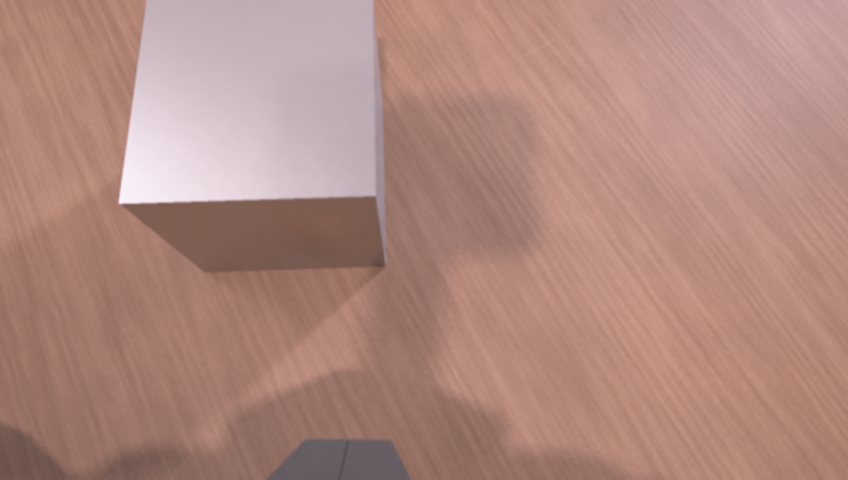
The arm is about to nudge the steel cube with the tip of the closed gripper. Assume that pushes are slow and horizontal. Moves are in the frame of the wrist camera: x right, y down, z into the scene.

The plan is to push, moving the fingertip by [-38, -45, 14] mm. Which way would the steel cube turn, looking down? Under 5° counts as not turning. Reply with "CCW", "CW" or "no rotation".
CW

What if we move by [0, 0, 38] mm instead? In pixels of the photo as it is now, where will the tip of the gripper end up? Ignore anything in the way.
[370, 392]

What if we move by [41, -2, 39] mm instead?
[549, 381]

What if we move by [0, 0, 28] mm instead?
[366, 403]

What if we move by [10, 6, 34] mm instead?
[412, 424]
